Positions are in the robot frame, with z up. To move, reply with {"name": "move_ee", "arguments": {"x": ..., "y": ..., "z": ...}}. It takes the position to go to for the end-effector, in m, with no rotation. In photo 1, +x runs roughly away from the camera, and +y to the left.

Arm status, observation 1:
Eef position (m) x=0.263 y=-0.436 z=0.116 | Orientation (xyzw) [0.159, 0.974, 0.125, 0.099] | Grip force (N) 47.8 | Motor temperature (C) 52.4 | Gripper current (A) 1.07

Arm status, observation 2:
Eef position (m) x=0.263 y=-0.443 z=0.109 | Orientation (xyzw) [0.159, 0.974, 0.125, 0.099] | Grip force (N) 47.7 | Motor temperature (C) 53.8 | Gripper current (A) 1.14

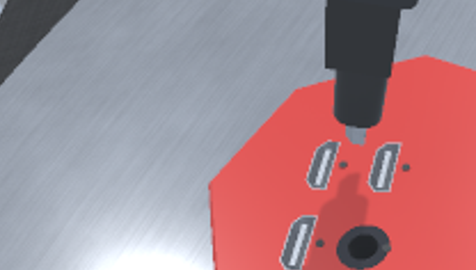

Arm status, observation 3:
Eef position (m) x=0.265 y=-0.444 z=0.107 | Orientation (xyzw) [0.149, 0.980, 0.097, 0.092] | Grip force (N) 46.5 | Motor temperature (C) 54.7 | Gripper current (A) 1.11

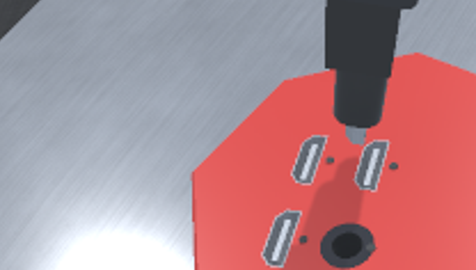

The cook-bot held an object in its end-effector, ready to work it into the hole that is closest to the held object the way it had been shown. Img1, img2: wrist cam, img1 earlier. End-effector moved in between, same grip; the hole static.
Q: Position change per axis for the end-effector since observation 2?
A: x=0.002 y=-0.001 z=-0.002

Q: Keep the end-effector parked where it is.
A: {"name": "move_ee", "arguments": {"x": 0.265, "y": -0.444, "z": 0.107}}

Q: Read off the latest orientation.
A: [0.149, 0.980, 0.097, 0.092]
